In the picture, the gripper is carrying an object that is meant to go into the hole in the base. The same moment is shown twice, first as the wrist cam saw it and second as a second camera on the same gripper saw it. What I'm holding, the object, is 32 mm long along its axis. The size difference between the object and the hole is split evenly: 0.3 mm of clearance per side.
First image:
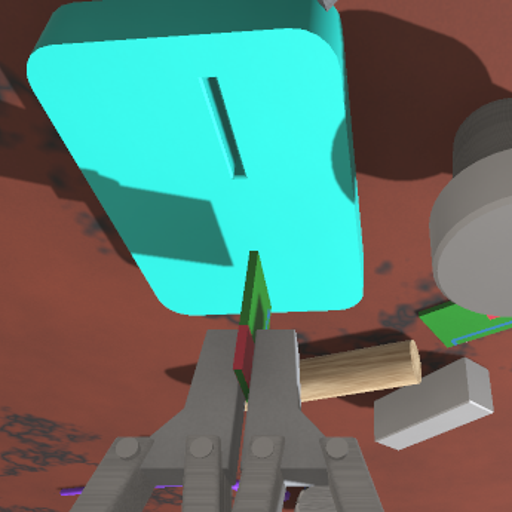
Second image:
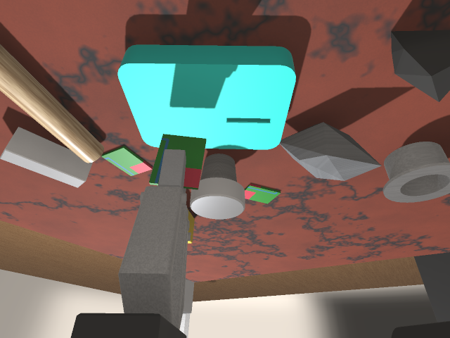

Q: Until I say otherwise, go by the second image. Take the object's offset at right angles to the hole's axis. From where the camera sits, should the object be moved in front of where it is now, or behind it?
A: in front

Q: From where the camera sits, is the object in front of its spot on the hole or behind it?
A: behind

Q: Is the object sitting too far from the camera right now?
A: Yes

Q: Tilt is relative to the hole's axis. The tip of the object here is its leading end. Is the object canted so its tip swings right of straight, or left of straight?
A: Right

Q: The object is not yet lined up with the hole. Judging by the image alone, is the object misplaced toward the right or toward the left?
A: Toward the left

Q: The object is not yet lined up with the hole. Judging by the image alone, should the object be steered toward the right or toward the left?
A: Toward the right

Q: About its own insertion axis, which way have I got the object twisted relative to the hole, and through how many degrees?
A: Clockwise, through 4 degrees.

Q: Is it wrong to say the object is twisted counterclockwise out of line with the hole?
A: Yes
